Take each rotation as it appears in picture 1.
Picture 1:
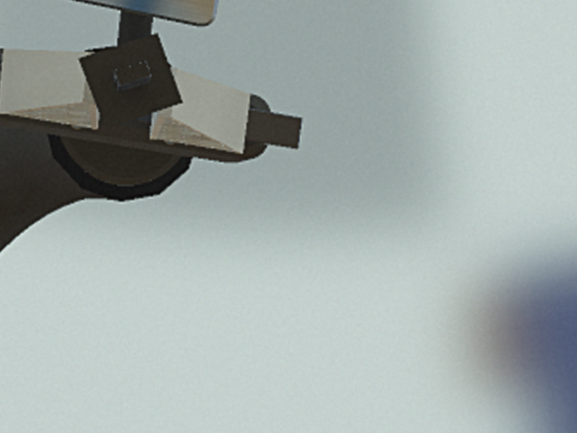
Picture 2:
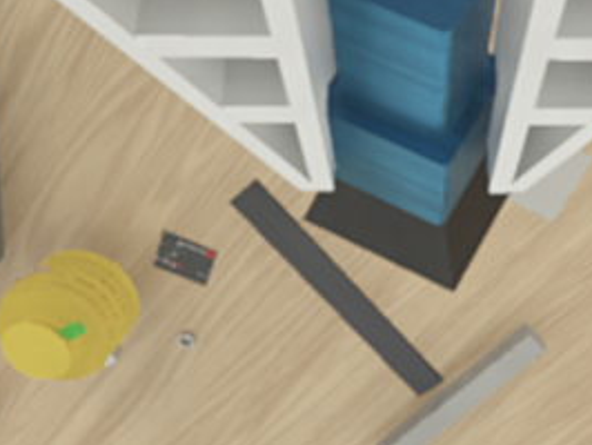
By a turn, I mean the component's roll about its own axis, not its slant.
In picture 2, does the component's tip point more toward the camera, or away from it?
away
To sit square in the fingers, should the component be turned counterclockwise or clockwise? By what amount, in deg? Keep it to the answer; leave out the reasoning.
clockwise, 28°
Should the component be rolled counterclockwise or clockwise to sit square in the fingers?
clockwise
